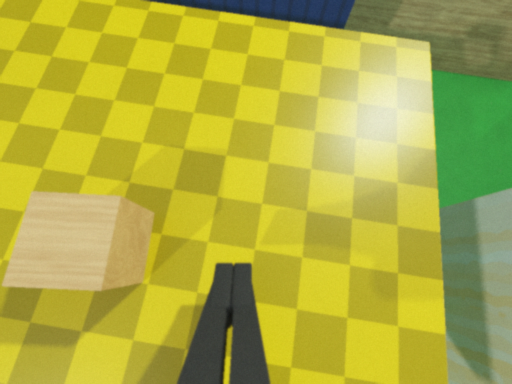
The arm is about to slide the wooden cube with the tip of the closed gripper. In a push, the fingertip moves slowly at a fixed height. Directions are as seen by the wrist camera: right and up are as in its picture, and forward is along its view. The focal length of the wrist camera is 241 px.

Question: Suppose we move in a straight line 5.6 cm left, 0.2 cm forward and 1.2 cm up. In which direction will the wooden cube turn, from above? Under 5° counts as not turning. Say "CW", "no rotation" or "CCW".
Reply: no rotation

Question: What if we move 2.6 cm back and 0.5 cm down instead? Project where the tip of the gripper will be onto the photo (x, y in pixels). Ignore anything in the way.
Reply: (227, 311)

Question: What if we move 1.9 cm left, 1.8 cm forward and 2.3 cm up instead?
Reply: (201, 219)
